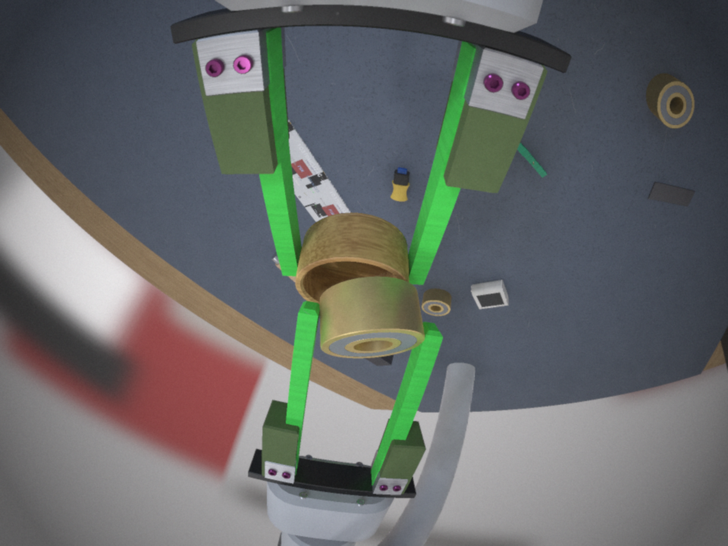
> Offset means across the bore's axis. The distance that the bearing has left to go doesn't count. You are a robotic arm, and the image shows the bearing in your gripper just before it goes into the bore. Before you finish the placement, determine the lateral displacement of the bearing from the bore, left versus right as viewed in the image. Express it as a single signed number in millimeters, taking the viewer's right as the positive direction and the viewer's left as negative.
+7.9 mm

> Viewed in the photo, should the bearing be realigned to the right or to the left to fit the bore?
Left

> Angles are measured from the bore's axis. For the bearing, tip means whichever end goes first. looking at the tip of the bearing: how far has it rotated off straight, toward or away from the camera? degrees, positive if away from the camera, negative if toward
-3.6°

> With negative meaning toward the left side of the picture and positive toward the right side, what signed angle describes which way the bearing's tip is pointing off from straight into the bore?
-7.5°

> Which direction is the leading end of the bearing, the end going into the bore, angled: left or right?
left

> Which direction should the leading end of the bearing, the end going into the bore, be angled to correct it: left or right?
right
